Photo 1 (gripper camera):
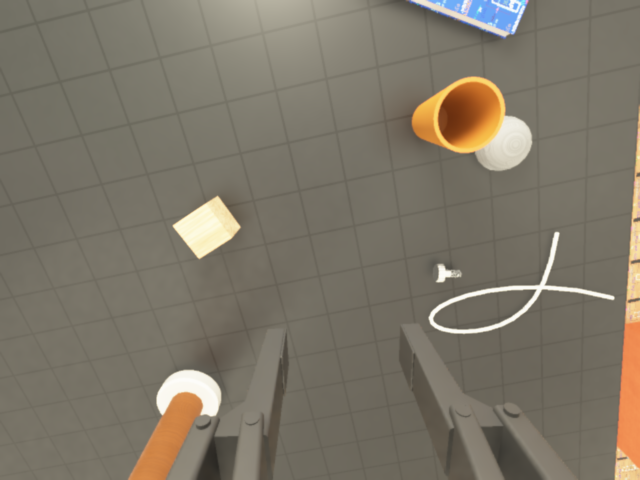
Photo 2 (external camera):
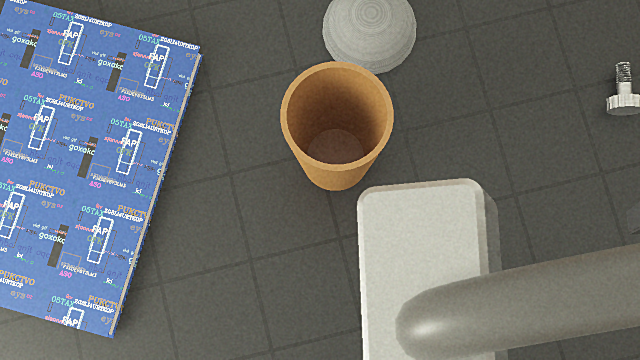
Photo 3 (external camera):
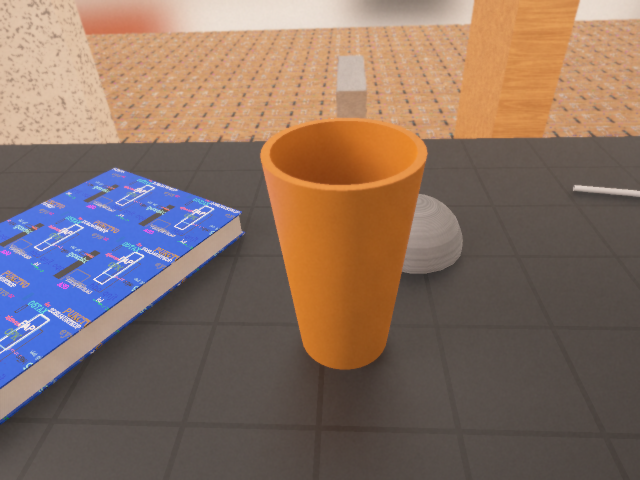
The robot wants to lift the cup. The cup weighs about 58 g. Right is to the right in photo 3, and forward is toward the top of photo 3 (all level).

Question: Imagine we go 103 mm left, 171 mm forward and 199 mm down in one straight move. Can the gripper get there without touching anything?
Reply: No
